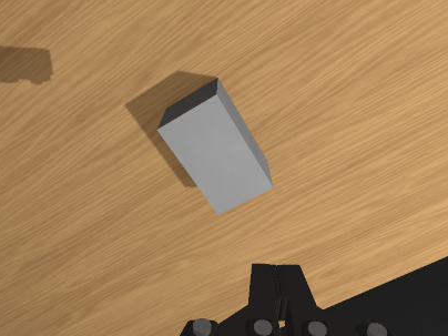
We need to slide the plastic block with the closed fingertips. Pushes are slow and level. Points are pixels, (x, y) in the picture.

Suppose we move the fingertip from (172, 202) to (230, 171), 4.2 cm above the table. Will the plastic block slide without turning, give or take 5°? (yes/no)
no
